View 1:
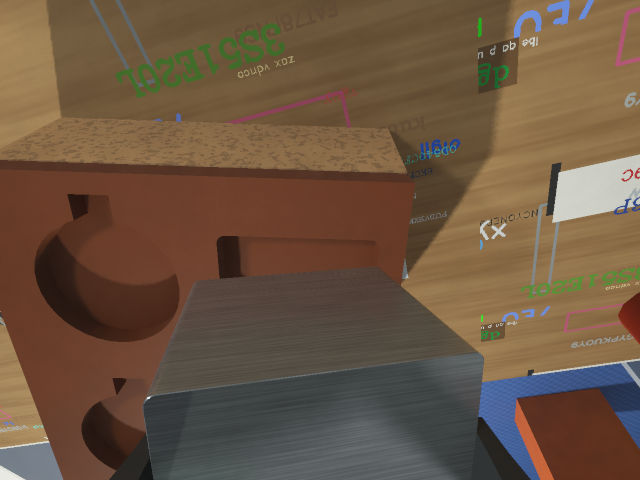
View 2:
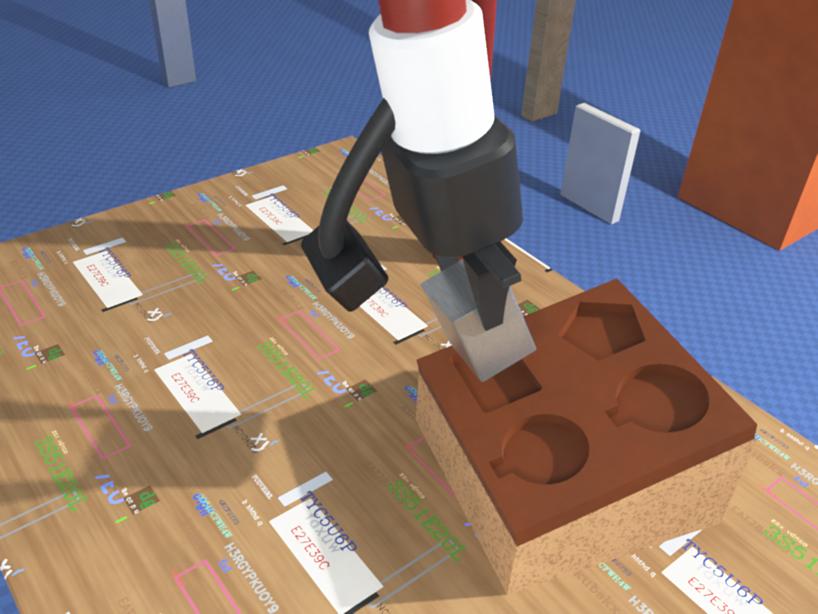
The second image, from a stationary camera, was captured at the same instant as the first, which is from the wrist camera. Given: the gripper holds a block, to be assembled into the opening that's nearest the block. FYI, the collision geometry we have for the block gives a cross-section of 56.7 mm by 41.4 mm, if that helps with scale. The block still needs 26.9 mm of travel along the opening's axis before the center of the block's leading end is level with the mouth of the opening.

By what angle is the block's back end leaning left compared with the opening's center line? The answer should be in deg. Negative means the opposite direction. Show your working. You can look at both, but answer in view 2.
Leading end at (490, 344)
50 mm back along its center line: (464, 287)
If it were straight, that would be at (482, 288)
The difference has a component of 18.2 px left
At about 1.62 px/mm, that's 18.2 / 1.62 = 11.2 mm
Its back end leans asin(11.2 / 50) = 13° that way, so its leading end points right
=> 13
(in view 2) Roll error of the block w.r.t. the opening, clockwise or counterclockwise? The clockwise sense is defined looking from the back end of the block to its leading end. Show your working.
Across its leading end, its midline runs from (464, 360) to (517, 328)
Matched to the opening, that would run from (463, 360) to (518, 329)
So it's rolled about 2° counterclockwise
=> Counterclockwise
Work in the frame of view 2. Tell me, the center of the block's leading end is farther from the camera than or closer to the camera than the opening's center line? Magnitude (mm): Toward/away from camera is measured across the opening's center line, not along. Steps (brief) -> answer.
View 2: leading end at (490, 344), opening at (494, 372)
View 1: leading end at (293, 336), opening at (297, 290)
Let g be the gap along the axis, d the offset away from view 2's camera, and s the offset to the right in view 2
s ≈ 0.1 mm
In view 2 it looks 18.4 mm out along the axis: 0.67 g + 0.74 d = 18.4
In view 1 it looks 0.4 mm across the axis (right is positive): 0.97 d - 0.25 s = 0.4
Solving: g = 27.0 mm, d = 0.4 mm
=> 0.4 mm farther
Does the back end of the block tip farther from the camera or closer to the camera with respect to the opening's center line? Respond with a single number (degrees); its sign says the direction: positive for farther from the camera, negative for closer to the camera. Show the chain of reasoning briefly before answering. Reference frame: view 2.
If it were straight, the block would be seen about 44° from end-on
It's seen about 52° from end-on
Its back end leans 52 - 44 = 8° farther from the camera, so its leading end points closer to the camera
=> 8
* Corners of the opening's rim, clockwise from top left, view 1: (215, 235), (380, 240), (369, 338), (224, 334)
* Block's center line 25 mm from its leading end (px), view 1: (306, 385)
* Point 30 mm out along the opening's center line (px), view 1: (291, 342)
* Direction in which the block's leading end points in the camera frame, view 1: [-0.19, -0.23, 0.95]
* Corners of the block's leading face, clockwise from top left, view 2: (448, 340), (499, 310), (537, 349), (481, 383)
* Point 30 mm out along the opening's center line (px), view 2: (490, 342)
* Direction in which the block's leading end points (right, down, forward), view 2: [0.39, 0.74, 0.54]
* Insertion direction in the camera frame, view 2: [0.17, 0.72, 0.67]
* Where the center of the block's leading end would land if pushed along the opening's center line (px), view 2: (494, 372)
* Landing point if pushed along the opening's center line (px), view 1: (298, 291)
